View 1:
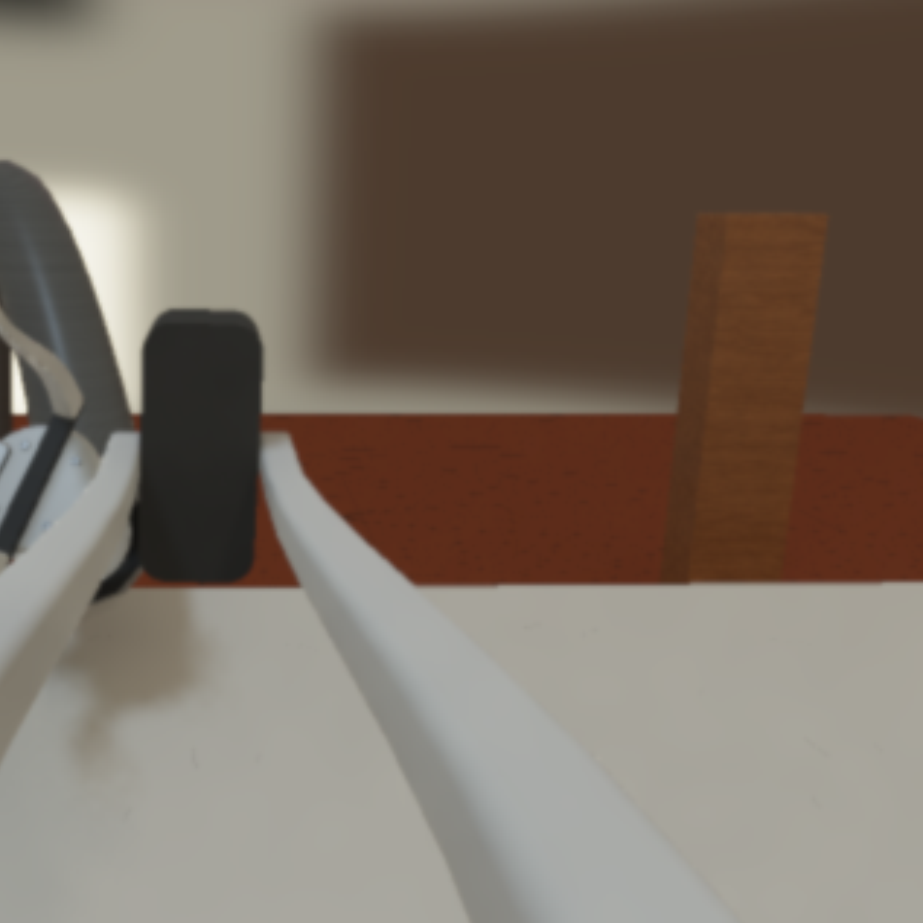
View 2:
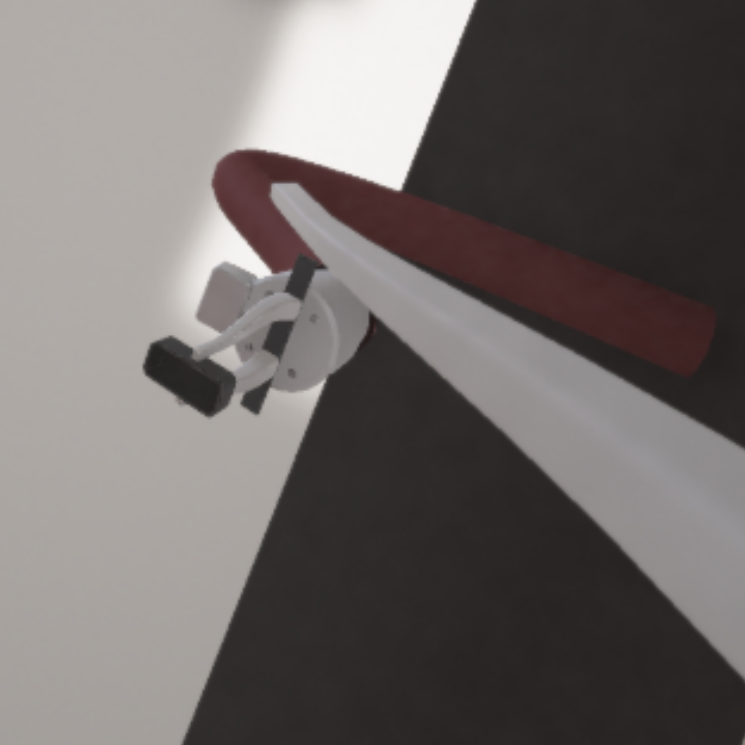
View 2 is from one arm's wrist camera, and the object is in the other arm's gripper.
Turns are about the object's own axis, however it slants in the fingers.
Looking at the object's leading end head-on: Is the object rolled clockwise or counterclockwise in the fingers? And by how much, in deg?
Counterclockwise, 2°
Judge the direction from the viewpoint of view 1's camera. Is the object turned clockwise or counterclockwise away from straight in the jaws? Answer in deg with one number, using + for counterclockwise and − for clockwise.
-2
